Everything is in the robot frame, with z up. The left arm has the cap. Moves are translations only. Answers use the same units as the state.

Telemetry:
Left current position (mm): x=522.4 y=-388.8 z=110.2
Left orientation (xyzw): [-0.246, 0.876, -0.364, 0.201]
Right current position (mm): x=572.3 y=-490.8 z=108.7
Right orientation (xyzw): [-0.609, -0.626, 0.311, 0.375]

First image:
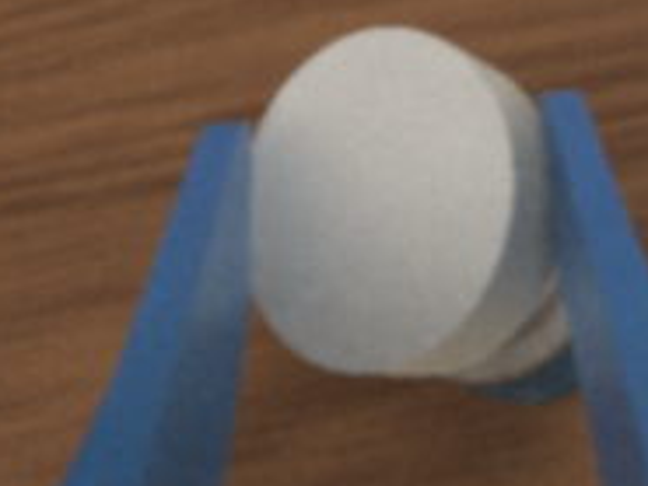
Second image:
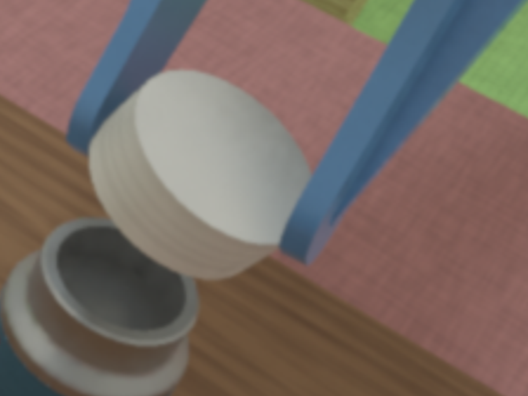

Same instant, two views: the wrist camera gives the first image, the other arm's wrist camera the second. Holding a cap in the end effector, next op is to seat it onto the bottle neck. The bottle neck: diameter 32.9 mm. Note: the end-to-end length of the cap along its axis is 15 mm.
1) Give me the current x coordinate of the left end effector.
522.4 mm

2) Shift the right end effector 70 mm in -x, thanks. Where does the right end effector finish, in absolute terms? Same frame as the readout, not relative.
x=502.3 y=-490.8 z=108.7
